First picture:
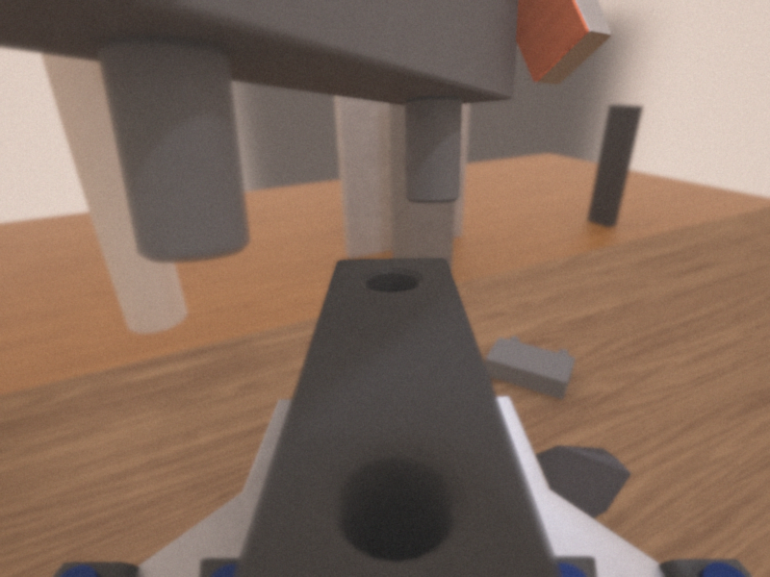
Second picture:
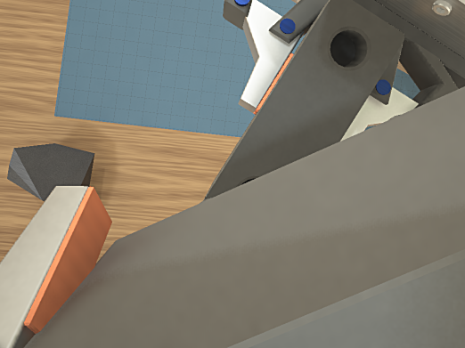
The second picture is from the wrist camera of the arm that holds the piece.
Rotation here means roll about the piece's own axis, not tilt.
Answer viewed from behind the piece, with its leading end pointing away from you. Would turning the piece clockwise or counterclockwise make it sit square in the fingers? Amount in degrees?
clockwise, 25°

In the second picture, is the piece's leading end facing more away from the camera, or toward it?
away

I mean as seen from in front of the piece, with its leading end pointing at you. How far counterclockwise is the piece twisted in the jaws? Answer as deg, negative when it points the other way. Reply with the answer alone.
-25

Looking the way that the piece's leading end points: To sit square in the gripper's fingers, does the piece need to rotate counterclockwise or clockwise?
clockwise
